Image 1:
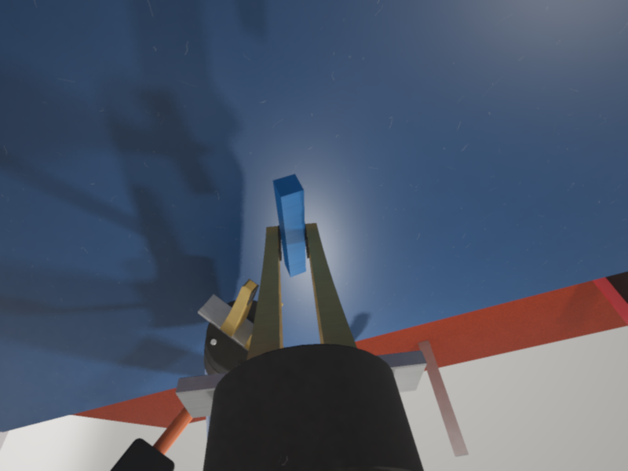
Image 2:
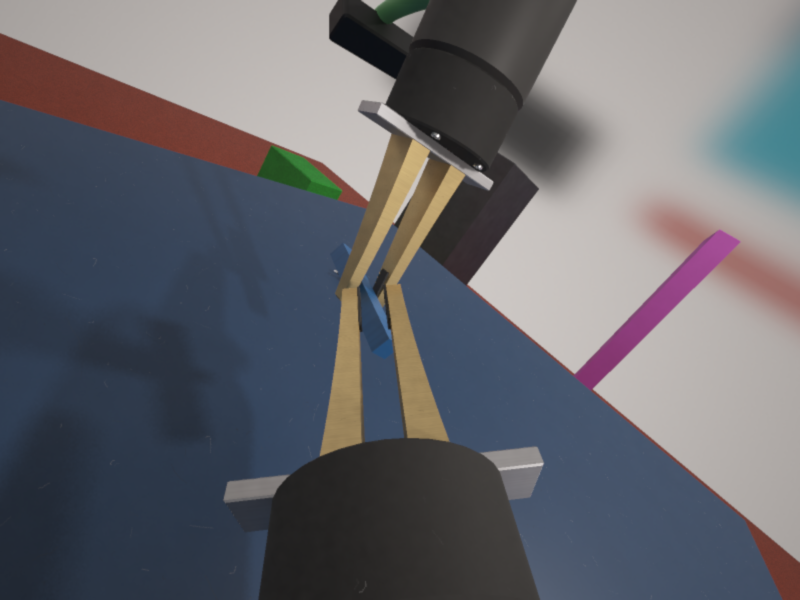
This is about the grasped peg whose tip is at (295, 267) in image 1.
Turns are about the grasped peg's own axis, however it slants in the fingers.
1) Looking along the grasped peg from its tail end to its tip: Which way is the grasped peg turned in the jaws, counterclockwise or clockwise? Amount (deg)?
Counterclockwise, 17°
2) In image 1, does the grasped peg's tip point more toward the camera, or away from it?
Away
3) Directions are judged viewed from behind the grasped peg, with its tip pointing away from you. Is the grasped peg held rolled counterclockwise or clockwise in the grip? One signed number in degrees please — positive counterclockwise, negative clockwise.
17
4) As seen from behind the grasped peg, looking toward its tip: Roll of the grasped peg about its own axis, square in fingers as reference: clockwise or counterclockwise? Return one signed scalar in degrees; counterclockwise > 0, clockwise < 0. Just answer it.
17
